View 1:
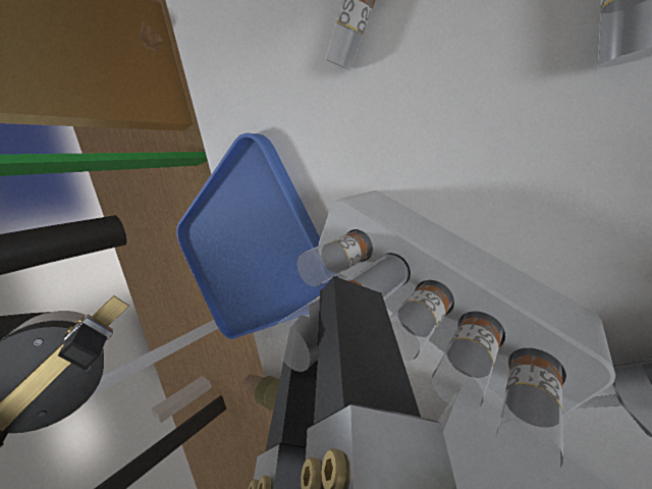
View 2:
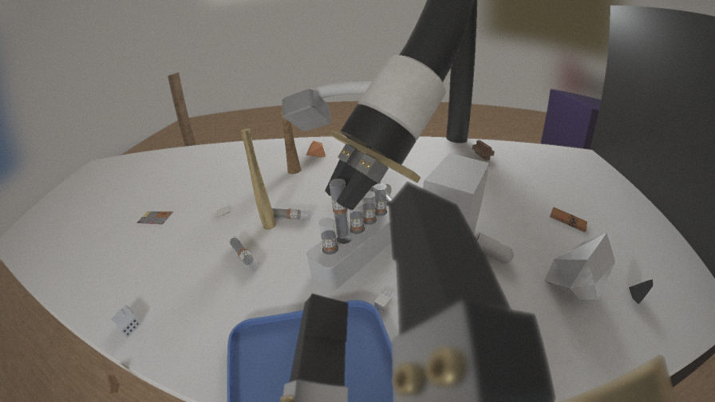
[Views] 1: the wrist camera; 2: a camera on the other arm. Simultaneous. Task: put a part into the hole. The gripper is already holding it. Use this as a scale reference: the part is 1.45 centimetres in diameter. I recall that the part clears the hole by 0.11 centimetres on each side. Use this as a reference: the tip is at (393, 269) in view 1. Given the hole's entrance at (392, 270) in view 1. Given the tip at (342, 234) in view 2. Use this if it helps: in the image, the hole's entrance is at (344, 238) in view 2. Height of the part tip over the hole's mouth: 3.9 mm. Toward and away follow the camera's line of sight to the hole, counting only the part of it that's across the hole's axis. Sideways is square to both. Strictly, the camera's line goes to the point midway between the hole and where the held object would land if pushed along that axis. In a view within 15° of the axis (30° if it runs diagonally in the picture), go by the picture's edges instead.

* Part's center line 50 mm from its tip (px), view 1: (321, 323)
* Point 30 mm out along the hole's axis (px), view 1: (357, 296)
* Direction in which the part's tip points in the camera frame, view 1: [0.62, -0.26, 0.74]
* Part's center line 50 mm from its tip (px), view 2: (338, 194)
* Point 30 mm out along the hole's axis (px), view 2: (341, 216)
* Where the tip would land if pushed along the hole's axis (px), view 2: (343, 237)
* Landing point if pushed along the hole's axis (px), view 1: (396, 266)
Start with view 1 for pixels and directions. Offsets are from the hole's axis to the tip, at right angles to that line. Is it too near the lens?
Yes
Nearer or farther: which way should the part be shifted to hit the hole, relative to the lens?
Farther
